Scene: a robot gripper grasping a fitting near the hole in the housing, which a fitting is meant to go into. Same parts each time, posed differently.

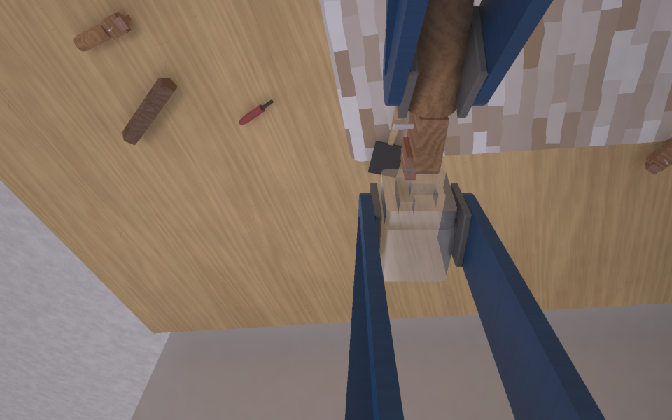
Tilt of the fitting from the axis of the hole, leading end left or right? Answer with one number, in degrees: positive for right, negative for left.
0

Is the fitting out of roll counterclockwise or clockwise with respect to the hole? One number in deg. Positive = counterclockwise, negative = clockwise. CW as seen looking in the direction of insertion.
0

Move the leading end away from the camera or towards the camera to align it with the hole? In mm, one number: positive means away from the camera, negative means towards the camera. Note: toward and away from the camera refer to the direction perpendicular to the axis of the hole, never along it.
0.0

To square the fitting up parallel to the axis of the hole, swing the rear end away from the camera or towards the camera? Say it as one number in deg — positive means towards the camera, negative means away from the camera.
0

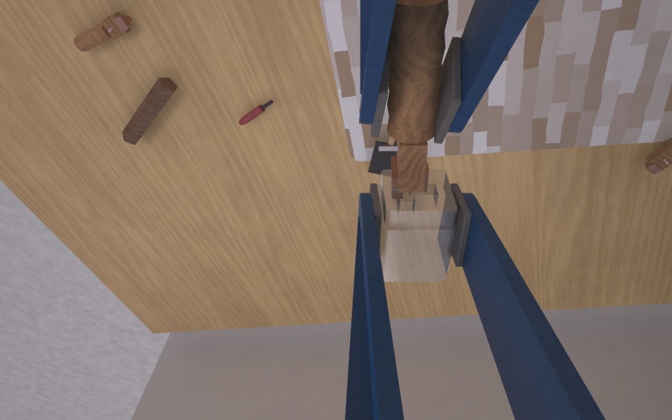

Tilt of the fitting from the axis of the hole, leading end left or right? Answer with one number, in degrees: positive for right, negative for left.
3

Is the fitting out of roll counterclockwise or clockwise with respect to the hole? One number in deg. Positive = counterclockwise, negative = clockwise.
-4

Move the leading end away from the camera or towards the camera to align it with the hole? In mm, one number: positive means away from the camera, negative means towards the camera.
0.9

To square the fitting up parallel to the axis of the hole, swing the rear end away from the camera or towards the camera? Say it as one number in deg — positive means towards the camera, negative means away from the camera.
-3

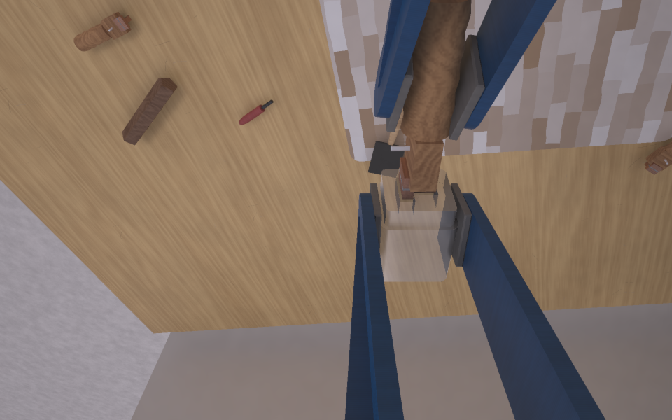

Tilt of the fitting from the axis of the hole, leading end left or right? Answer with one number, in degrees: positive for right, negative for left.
1

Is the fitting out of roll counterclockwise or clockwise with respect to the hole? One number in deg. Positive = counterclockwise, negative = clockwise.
0

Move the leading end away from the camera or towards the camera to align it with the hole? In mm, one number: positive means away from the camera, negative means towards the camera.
0.1

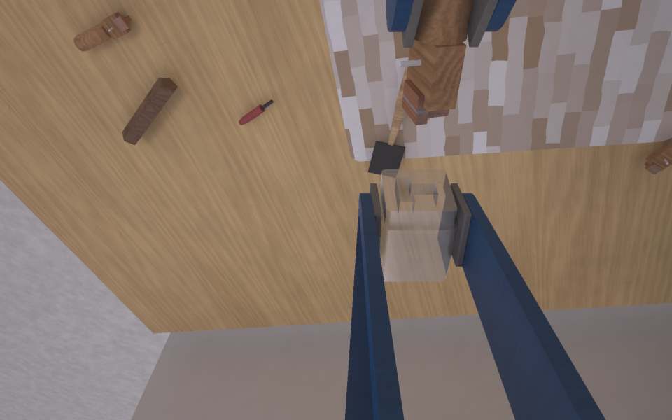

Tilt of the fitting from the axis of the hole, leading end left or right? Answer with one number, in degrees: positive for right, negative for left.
0

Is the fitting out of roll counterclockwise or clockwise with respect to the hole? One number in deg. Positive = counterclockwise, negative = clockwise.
13

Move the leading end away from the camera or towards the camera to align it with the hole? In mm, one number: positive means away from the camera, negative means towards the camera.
0.2

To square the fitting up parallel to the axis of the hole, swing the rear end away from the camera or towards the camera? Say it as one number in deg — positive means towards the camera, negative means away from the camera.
2
